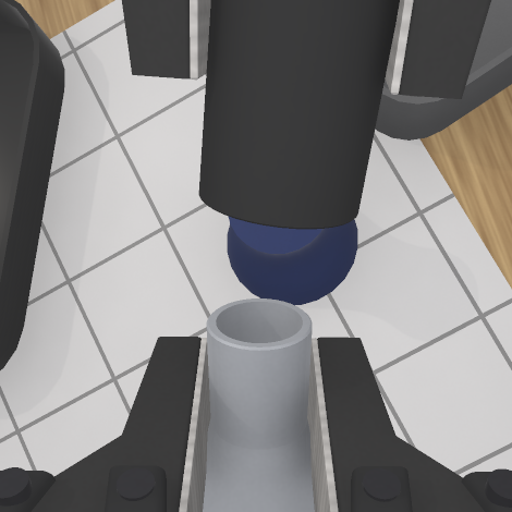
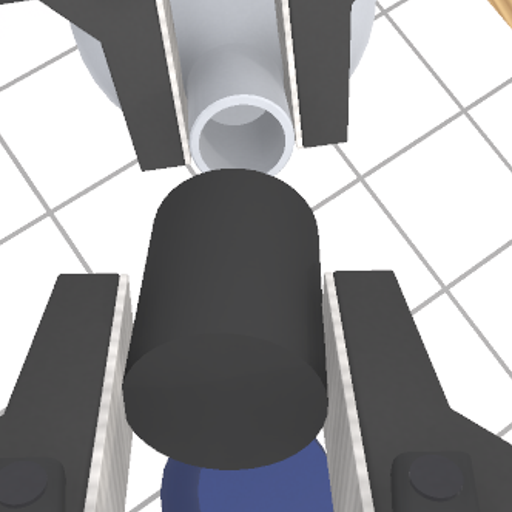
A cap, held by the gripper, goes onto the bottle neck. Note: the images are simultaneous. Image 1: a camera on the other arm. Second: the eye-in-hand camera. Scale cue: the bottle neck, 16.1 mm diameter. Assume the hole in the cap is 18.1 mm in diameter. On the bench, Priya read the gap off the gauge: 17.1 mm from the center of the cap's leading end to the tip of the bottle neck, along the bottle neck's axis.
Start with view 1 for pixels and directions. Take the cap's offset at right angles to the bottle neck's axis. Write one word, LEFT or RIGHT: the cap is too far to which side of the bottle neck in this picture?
RIGHT
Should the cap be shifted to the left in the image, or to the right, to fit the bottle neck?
It should be shifted to the left.
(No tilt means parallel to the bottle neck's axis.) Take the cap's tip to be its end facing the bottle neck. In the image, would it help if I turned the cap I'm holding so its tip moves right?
Yes
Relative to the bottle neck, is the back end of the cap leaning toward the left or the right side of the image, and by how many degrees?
Toward the right side, 6 degrees
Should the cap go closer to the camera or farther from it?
Closer
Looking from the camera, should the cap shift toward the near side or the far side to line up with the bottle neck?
Near side
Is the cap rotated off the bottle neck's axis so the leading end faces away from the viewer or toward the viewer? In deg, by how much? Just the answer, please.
1 deg toward
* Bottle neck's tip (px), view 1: [259, 321]
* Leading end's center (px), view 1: [278, 202]
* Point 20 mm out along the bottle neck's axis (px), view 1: [259, 191]
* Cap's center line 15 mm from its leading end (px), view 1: [292, 91]
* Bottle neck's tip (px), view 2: [242, 143]
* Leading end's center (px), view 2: [235, 236]
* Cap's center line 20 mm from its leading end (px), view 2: [228, 339]
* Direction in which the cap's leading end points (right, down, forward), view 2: [0.04, -0.64, 0.77]
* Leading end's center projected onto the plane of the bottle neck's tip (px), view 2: [228, 170]
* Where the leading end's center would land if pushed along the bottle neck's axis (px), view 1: [276, 308]
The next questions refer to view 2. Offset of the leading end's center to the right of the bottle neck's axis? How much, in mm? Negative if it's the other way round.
-2.6
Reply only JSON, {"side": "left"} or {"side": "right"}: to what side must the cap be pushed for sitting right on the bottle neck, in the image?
{"side": "right"}
